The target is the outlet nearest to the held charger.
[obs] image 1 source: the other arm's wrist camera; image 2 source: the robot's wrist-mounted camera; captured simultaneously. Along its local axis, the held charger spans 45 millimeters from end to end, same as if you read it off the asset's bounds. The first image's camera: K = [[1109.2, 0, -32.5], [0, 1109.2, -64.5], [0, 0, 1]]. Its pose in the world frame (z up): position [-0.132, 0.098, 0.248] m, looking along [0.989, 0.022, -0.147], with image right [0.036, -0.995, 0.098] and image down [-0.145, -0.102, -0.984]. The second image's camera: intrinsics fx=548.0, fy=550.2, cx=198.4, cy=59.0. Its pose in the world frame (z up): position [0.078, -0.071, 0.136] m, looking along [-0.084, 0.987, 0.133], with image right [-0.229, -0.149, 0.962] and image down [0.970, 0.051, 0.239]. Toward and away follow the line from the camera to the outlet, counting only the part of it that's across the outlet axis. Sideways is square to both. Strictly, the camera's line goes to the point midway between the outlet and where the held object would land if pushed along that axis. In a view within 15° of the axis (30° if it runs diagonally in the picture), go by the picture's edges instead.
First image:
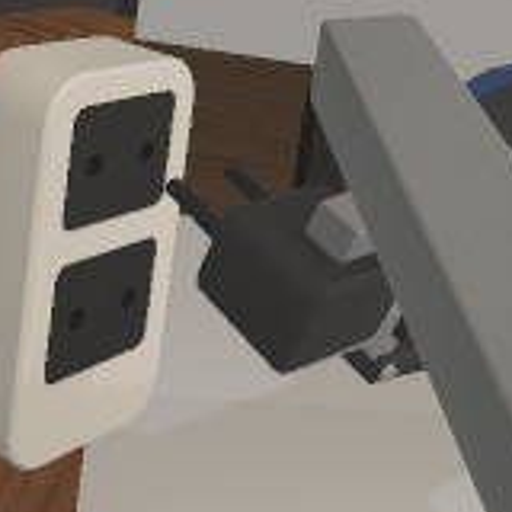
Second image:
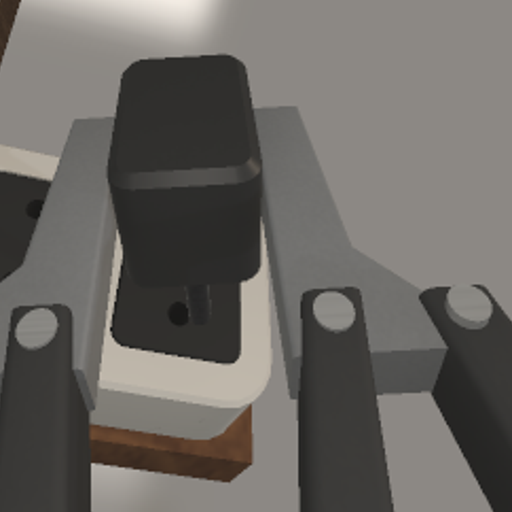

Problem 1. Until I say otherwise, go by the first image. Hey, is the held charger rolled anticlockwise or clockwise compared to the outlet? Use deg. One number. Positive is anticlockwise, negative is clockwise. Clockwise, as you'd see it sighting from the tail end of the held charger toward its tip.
4
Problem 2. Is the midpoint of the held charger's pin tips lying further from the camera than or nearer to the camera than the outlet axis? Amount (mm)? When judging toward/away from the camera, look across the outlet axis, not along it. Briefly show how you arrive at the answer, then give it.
The first image: tip at (201, 176), outlet at (121, 159)
The second image: tip at (198, 273), outlet at (182, 274)
Let g be the gap along the axis, d the offset away from the first image's camera, and s the offset downward in the first image
s ≈ -3.2 mm
In the first image it looks 18.0 mm out along the axis: 0.82 g + 0.58 d = 18.0
In the second image it looks 1.8 mm out along the axis: 0.51 g - 0.86 d + 0.03 s = 1.8
Solving: g = 16.6 mm, d = 7.6 mm
Final answer: 7.6 mm further
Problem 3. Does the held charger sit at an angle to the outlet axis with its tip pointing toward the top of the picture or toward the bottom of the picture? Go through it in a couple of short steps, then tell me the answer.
Tip at (201, 176)
30 mm back along its center line: (296, 268)
If it were straight, that would be at (319, 224)
The difference has a component of 50.0 px toward the bottom of the picture
At about 4.84 px/mm, that's 50.0 / 4.84 = 10.3 mm
Its tail end leans asin(10.3 / 30) = 20° that way, so its tip points toward the top of the picture
Final answer: up
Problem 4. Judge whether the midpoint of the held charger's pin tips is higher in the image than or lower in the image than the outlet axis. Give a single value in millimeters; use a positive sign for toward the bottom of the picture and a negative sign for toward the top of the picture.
-3.2
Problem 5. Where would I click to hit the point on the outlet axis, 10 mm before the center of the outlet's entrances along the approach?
(155, 173)
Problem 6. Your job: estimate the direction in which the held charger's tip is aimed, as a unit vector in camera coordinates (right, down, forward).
[-0.51, -0.49, 0.70]
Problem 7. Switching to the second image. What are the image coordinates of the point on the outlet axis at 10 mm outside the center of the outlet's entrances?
(193, 253)
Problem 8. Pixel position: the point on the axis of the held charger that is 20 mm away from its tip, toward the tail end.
(192, 208)
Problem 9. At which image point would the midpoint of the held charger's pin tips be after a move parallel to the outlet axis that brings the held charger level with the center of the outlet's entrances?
(179, 308)
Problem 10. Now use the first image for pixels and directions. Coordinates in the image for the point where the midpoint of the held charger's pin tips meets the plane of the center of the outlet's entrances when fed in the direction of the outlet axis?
(144, 153)
